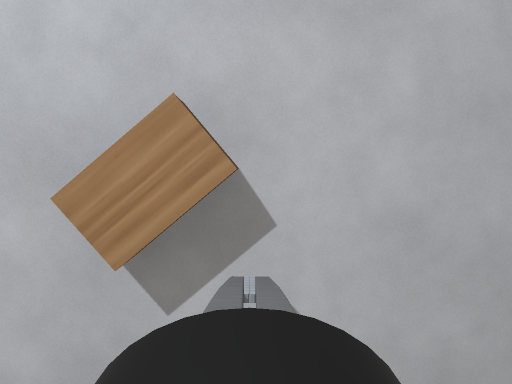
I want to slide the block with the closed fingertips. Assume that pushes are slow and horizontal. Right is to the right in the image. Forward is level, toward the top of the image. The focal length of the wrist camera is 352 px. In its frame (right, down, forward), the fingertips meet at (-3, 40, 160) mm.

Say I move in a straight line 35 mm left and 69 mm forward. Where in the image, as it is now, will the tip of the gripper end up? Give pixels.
(170, 127)

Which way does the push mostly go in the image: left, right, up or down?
up

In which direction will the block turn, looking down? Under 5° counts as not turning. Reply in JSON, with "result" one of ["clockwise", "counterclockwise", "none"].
{"result": "counterclockwise"}

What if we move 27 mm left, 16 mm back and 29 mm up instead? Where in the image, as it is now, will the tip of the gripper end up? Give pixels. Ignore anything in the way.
(176, 346)

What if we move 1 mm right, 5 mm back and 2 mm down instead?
(251, 290)

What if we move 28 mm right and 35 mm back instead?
(310, 354)

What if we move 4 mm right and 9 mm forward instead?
(259, 261)

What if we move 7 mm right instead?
(264, 280)
